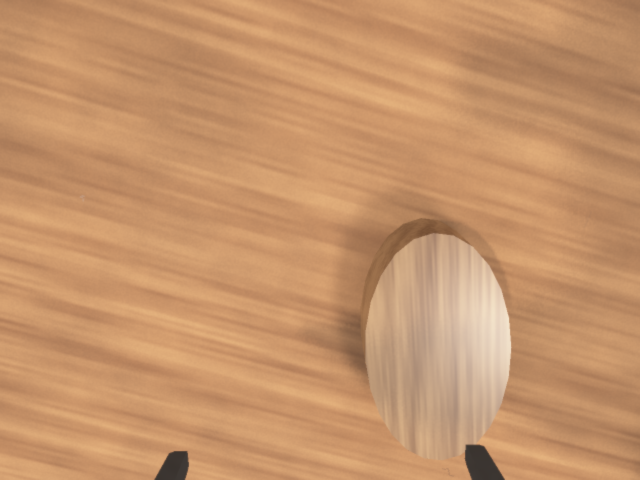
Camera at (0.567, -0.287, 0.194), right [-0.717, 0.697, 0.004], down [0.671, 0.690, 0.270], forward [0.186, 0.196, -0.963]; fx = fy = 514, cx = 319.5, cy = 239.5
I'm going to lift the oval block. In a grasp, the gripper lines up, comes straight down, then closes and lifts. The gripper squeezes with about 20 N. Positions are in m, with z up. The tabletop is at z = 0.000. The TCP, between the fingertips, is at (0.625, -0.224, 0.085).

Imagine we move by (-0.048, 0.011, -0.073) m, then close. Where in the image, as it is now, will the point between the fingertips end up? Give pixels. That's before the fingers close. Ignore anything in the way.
(437, 265)

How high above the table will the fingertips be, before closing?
0.012 m

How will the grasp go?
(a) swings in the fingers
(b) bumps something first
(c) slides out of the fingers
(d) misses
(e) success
e

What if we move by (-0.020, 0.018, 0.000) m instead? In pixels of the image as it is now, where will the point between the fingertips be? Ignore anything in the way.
(434, 451)

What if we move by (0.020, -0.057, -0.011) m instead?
(114, 337)

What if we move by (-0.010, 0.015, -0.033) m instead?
(380, 391)

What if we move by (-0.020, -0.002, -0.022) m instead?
(370, 356)
